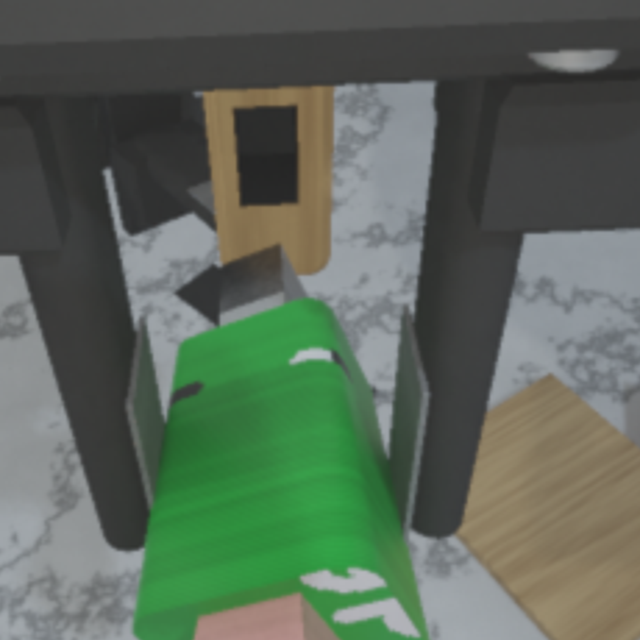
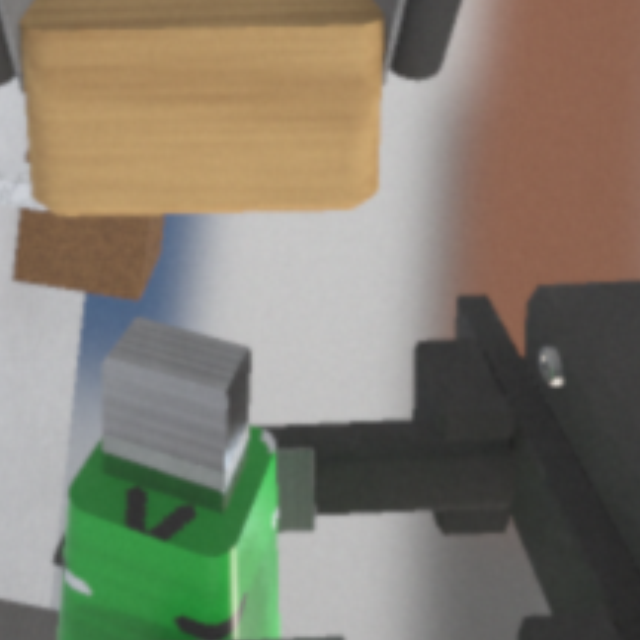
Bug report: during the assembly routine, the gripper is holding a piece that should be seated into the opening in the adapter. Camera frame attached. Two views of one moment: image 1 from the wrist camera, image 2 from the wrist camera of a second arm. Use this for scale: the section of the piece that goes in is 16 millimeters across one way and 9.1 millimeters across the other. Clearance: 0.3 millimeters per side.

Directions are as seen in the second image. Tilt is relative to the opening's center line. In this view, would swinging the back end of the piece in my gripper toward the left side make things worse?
Yes

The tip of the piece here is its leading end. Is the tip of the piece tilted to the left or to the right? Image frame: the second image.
The tip is tilted to the right.

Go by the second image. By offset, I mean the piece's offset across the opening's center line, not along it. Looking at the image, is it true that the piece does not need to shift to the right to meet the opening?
No

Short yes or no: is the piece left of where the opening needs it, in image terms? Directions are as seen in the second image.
Yes
